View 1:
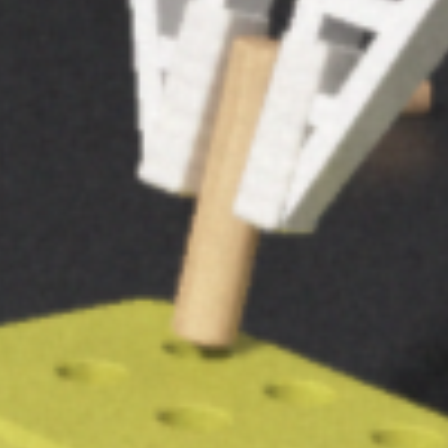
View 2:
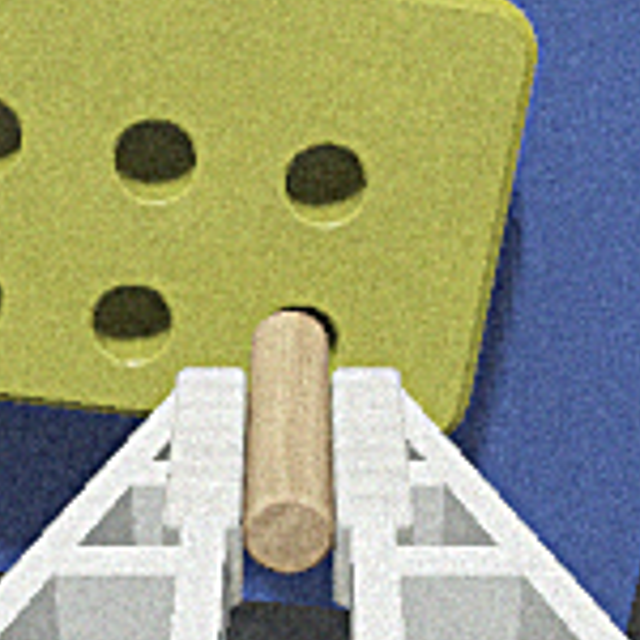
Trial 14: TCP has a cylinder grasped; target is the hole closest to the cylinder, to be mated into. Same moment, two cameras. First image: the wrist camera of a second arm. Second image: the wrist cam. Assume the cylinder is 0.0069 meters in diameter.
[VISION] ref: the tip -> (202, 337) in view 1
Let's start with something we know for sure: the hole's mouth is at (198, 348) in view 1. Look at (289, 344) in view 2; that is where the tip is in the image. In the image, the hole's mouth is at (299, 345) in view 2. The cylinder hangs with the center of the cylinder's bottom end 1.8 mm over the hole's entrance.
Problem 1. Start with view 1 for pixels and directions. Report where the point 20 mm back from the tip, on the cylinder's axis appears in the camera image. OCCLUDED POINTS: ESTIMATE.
(242, 154)
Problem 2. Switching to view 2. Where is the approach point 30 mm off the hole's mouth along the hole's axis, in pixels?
(327, 485)
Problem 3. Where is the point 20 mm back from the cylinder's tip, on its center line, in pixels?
(288, 455)
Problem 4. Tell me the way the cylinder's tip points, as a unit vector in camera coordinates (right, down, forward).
[0.00, -0.39, 0.92]
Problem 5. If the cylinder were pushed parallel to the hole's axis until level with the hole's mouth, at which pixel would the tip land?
(288, 337)
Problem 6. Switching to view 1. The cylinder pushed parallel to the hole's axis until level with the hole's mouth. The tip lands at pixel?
(201, 352)
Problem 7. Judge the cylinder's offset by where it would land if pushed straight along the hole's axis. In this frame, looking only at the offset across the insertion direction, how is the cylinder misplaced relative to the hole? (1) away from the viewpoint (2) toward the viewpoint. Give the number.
2
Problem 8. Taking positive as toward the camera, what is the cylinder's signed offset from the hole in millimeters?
+1.2 mm
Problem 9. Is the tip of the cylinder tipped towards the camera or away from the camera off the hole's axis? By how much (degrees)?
3° towards
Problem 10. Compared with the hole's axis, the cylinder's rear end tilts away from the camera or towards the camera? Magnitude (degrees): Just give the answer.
3° away
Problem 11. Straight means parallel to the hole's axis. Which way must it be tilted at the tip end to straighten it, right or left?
right
